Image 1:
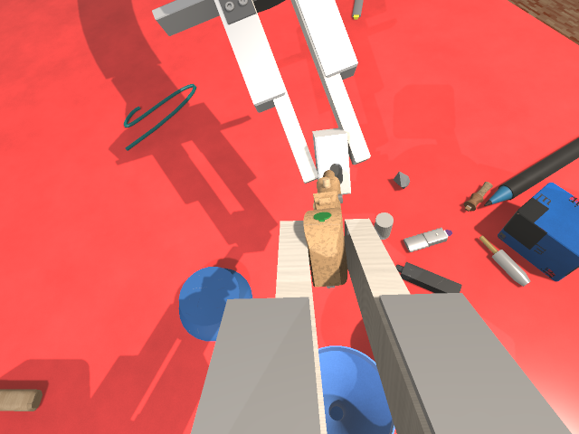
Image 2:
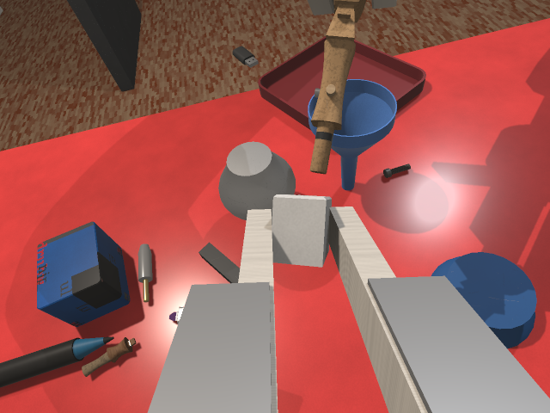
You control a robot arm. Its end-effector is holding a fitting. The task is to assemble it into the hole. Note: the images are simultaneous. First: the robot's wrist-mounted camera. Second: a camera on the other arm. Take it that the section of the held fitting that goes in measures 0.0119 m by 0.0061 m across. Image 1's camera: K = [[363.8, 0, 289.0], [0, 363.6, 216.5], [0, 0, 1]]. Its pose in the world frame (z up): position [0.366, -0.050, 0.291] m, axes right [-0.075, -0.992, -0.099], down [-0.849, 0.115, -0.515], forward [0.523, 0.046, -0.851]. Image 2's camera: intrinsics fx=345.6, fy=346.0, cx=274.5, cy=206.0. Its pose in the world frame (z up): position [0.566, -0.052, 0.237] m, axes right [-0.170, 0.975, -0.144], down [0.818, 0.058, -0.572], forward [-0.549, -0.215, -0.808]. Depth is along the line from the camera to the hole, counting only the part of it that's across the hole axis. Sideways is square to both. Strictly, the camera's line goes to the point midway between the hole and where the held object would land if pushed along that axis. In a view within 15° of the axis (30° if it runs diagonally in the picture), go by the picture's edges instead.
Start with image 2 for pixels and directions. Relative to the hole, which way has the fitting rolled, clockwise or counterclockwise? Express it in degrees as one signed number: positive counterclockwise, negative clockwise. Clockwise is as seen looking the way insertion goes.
2
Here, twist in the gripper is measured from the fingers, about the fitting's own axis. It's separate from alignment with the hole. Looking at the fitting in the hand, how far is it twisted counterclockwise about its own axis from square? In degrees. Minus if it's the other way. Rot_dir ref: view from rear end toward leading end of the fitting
7
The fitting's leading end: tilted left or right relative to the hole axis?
left
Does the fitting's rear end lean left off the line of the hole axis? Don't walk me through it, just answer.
no
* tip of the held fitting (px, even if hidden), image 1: (329, 180)
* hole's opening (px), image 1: (336, 174)
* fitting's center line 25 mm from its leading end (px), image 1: (328, 196)
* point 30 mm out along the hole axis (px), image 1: (343, 191)
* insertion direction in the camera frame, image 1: [0.00, -0.37, 0.93]
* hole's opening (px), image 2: (304, 195)
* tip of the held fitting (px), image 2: (318, 172)
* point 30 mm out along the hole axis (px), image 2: (308, 116)
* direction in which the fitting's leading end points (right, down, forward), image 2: [-0.17, 0.98, 0.06]
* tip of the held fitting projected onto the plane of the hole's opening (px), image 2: (316, 196)
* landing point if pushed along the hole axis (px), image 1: (327, 176)
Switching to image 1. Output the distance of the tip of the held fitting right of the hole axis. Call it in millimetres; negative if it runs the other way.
-4.5
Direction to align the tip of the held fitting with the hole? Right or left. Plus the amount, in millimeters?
4.5 mm right
